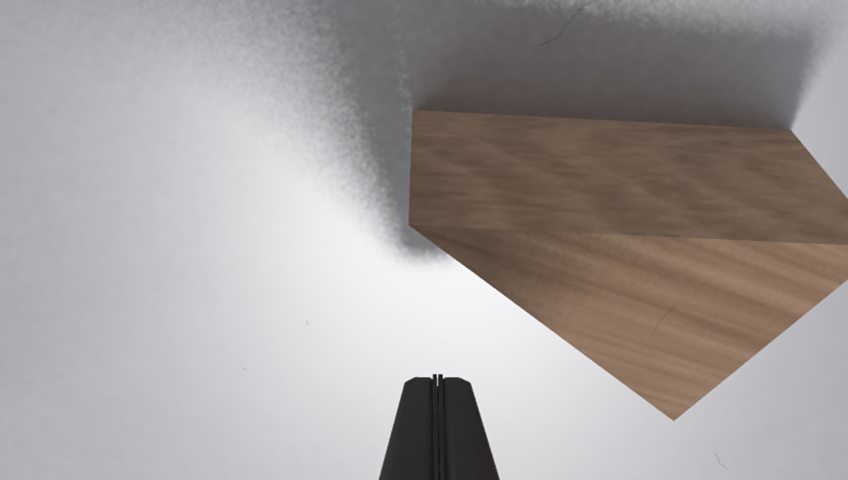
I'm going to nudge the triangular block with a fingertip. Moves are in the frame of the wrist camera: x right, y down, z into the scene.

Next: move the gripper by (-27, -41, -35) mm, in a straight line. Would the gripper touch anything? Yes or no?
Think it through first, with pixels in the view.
Path of the gripper's tip: (436, 390) to (250, 161)
Height above the table: 26 mm to 26 mm
Nothing is in the way.
Answer: No
